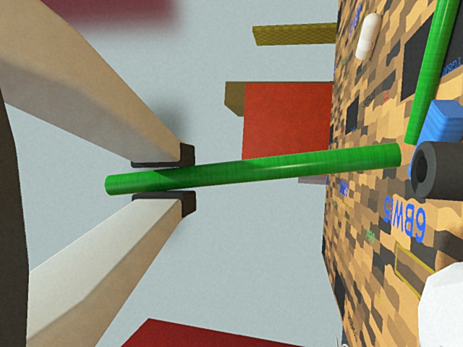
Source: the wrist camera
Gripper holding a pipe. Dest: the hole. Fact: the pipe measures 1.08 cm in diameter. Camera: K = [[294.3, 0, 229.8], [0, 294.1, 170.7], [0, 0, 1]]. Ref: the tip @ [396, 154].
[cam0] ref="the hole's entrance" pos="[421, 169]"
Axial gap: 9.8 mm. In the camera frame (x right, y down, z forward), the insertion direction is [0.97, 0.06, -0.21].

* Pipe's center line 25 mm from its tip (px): [335, 161]
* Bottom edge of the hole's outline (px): [420, 183]
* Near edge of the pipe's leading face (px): [401, 154]
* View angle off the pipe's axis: 72°
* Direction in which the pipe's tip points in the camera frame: [0.97, -0.11, -0.20]

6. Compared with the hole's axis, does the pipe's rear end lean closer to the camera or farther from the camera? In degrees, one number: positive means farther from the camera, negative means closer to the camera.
-1

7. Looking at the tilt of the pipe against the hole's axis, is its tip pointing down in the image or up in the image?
Up

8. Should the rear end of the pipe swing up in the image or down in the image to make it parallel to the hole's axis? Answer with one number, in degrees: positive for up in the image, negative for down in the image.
10
